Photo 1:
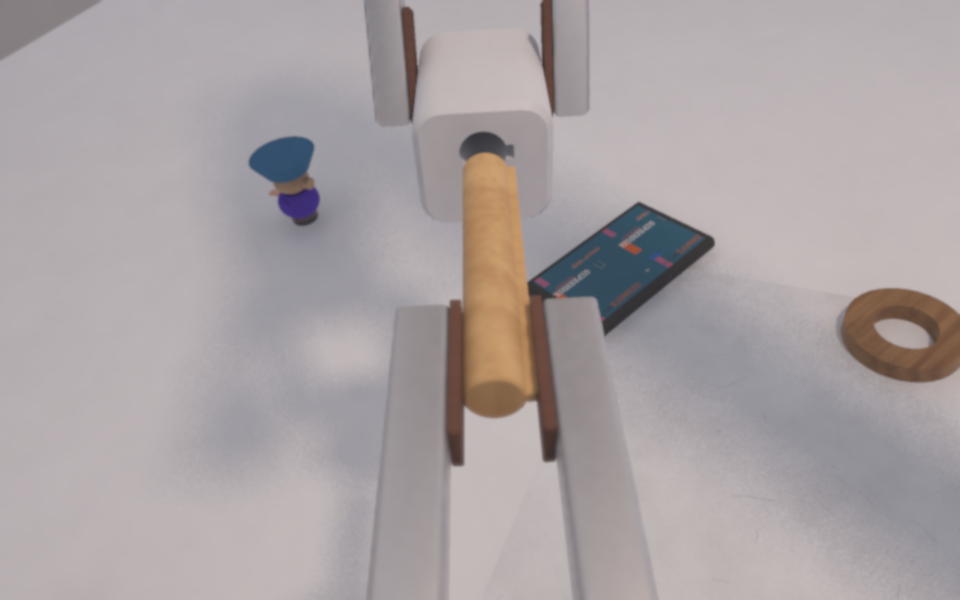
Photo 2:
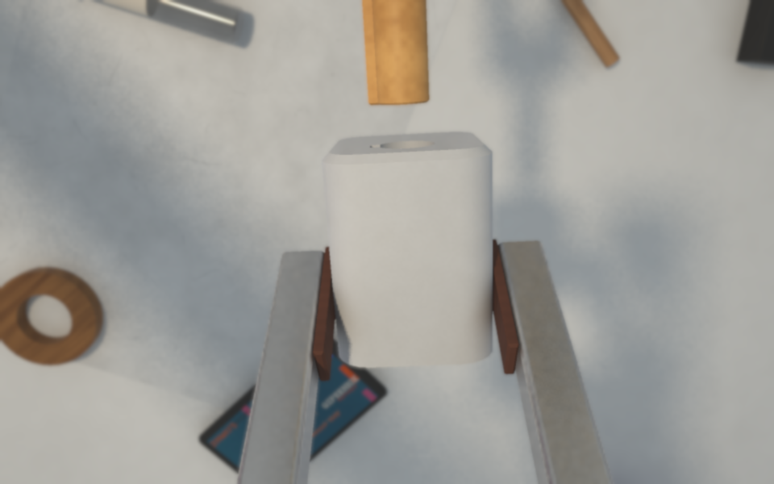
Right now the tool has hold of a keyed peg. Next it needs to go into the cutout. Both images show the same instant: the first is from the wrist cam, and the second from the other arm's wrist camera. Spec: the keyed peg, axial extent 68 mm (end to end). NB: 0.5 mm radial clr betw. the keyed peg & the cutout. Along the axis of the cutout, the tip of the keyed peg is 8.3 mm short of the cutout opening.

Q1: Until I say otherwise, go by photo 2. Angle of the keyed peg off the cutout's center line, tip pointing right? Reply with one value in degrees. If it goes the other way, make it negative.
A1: 0
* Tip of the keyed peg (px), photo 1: x=485, y=171
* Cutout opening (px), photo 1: x=483, y=153
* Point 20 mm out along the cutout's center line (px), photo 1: x=485, y=200
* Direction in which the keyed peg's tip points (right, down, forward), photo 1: [-0.02, -0.68, 0.74]
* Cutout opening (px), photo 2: x=406, y=144
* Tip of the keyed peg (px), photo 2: x=403, y=103
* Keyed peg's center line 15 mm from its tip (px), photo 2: x=399, y=24
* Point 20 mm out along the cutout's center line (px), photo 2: x=401, y=42
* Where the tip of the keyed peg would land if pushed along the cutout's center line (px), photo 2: x=405, y=144
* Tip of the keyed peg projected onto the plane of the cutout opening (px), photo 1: x=484, y=153
